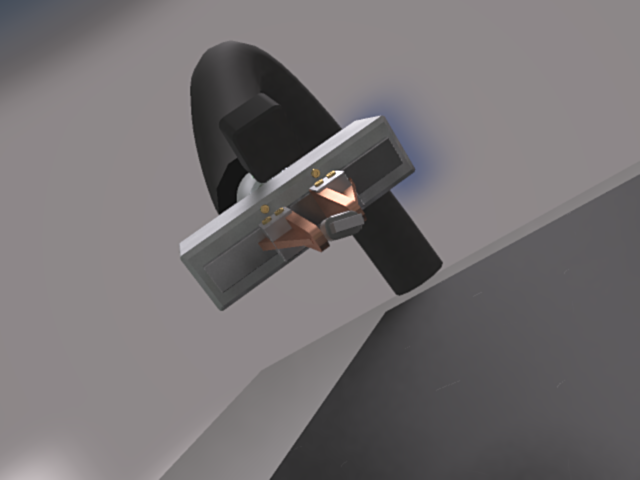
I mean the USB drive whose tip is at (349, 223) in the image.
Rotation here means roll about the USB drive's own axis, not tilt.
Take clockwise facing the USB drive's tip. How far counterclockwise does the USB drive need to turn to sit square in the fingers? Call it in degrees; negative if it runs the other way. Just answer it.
18
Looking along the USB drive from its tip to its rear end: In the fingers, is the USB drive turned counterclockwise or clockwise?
Clockwise
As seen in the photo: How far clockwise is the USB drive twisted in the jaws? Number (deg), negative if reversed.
18
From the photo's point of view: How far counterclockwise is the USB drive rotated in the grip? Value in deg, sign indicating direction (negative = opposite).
-18
